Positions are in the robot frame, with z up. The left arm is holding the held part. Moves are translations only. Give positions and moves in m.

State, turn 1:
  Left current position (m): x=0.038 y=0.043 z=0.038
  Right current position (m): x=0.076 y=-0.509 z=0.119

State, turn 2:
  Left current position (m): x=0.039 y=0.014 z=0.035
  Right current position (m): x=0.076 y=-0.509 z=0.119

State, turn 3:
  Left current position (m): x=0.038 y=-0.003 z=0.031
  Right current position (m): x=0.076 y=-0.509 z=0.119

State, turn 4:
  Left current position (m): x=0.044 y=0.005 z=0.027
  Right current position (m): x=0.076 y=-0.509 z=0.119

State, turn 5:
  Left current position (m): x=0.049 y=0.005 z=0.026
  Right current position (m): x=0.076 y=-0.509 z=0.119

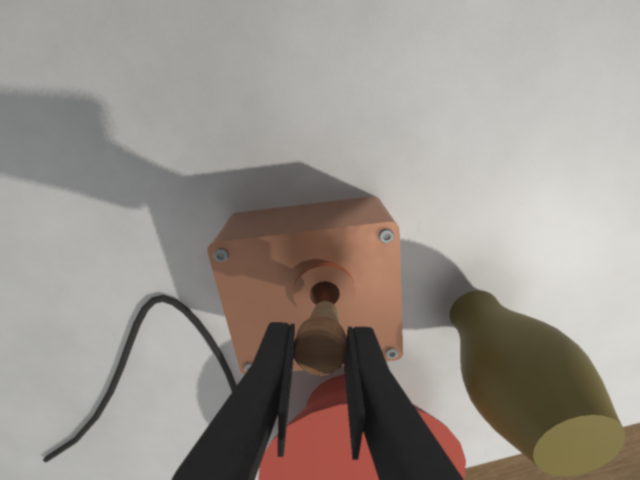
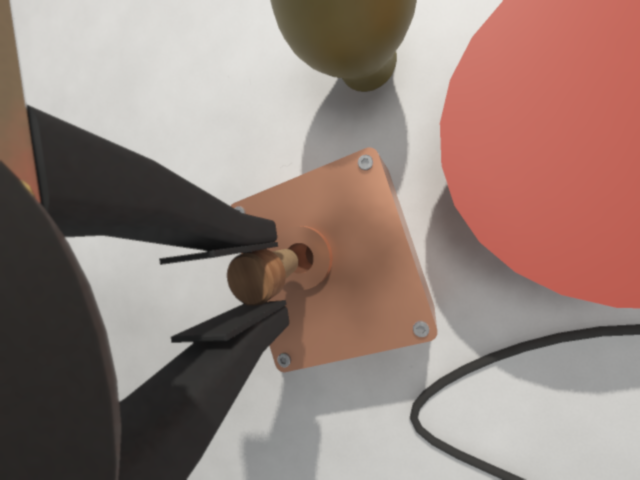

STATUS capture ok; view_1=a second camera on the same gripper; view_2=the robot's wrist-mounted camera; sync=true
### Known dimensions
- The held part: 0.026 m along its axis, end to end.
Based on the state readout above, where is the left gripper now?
x=0.049 y=0.005 z=0.026
